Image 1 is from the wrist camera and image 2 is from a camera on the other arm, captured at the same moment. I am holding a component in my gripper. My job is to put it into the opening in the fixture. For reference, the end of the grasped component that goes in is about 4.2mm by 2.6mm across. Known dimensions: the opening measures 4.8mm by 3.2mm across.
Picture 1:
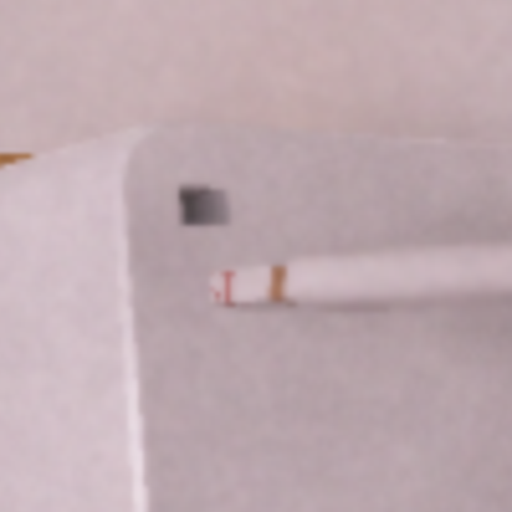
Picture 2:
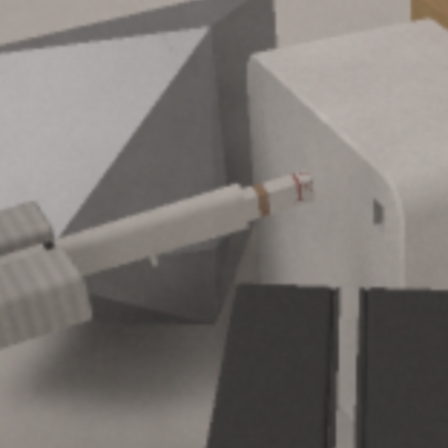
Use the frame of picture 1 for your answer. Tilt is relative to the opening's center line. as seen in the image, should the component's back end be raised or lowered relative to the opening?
it should be raised.

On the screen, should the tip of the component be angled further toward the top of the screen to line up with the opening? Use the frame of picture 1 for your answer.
No

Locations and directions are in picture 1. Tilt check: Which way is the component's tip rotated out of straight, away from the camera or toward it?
The tip is rotated 4.6° toward the camera.

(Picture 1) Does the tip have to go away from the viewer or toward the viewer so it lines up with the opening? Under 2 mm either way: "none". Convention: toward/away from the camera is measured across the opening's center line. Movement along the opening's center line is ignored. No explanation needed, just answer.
Away

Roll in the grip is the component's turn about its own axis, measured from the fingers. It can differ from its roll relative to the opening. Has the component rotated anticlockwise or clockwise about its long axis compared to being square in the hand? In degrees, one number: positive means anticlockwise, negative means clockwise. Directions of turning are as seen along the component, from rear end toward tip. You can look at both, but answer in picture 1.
-8.1

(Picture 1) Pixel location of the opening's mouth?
x=205, y=206

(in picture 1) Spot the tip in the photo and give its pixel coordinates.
x=230, y=290

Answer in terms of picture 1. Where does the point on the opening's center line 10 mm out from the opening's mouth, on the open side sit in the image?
x=275, y=190

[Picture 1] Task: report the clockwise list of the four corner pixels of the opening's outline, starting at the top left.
x=179, y=186, x=228, y=188, x=230, y=226, x=182, y=225

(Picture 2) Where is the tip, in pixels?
x=310, y=185

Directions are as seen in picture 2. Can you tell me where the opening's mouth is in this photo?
x=378, y=216

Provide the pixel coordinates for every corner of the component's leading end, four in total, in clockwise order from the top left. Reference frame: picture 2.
x=306, y=169, x=312, y=179, x=314, y=201, x=308, y=191

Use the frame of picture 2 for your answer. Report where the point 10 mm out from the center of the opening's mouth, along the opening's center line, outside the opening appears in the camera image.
x=319, y=231

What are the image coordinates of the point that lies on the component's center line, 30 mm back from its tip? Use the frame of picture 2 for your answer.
x=122, y=241

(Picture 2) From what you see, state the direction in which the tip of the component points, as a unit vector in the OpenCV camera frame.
[0.91, -0.30, 0.28]

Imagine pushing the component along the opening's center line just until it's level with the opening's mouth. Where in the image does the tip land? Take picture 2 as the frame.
x=355, y=174

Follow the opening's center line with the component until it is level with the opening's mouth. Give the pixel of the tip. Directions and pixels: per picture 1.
x=177, y=300
